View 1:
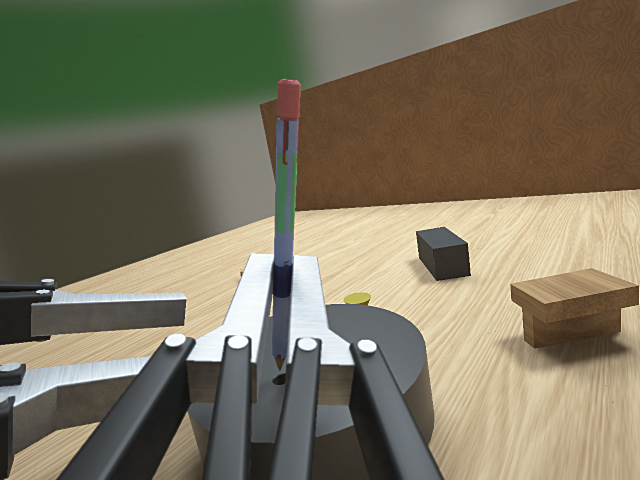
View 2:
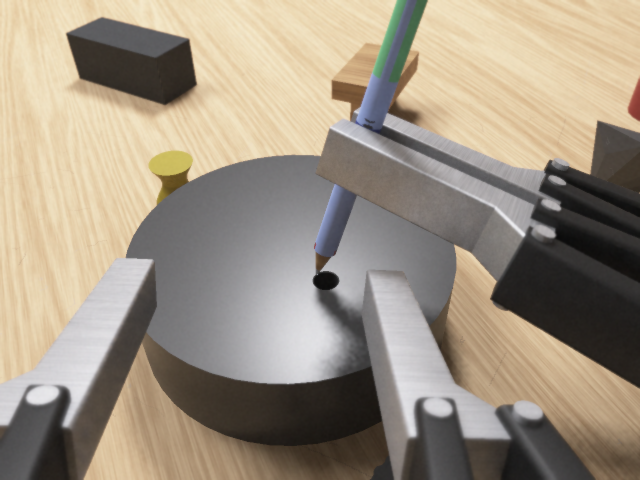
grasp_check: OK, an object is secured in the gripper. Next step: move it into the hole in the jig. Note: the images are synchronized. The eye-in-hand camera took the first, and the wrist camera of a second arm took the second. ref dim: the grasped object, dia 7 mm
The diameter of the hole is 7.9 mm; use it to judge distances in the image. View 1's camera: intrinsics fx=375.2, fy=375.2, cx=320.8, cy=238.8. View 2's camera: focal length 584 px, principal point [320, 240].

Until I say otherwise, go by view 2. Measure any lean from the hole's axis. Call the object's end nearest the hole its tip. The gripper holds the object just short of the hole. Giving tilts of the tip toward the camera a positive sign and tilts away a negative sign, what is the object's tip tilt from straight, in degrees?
+7°
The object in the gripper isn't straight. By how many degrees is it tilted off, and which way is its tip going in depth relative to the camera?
7°, tip toward the camera
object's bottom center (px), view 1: [279, 370]
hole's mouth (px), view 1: [282, 378]
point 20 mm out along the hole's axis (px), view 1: [272, 335]
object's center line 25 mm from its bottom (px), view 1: [281, 322]
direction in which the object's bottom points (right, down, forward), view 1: [-0.07, 0.91, 0.41]
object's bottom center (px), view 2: [316, 274]
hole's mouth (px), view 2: [325, 280]
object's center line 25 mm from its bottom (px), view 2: [339, 208]
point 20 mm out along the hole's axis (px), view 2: [325, 232]
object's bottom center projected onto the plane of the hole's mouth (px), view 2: [316, 279]
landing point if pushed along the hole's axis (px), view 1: [280, 375]
